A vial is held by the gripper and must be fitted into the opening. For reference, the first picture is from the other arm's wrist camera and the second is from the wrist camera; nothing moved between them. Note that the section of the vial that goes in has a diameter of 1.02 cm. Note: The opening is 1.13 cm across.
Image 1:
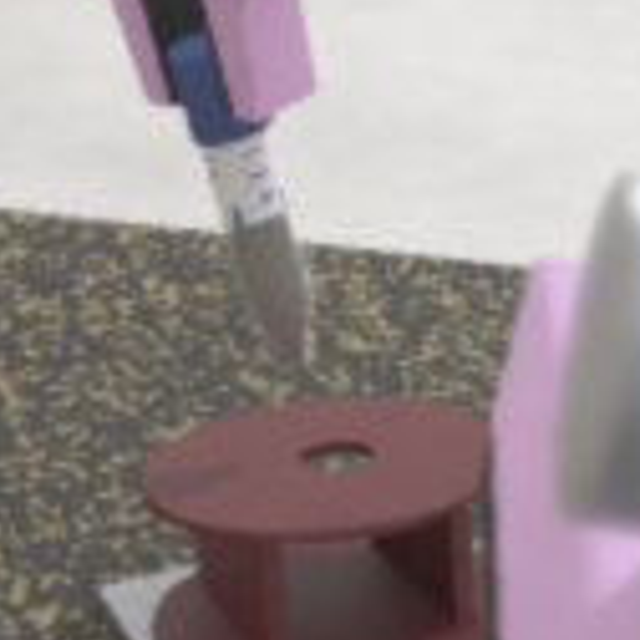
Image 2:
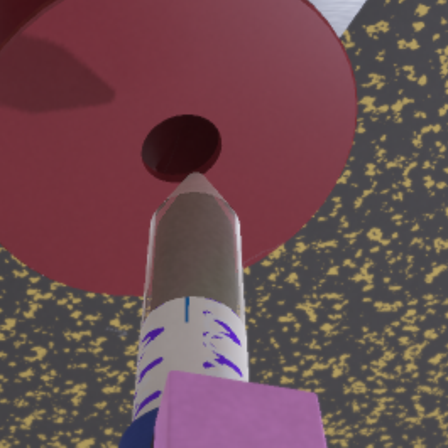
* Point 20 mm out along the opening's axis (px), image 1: (327, 324)

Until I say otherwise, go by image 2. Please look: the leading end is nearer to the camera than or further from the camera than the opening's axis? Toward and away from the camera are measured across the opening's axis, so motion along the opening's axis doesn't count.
Nearer

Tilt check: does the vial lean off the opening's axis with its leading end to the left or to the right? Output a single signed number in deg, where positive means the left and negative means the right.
-11
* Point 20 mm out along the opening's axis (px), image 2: (215, 249)
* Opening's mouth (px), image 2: (181, 149)
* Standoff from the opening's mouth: 14 mm
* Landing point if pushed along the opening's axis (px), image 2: (174, 117)
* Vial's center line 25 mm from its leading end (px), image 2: (193, 336)

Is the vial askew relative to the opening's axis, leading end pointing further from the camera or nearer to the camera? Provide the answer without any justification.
Further

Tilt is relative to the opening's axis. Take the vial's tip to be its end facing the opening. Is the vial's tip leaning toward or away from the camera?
It's leaning away from the camera.
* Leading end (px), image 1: (297, 363)
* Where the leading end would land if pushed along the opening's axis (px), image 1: (304, 451)
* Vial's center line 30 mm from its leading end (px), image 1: (247, 181)
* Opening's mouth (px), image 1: (336, 454)
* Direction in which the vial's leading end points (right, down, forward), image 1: [0.23, 0.94, 0.27]
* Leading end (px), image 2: (195, 181)

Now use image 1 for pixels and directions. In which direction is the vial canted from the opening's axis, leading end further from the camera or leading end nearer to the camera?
Further

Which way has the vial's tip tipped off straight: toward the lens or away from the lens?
Away from the lens, by 8°.
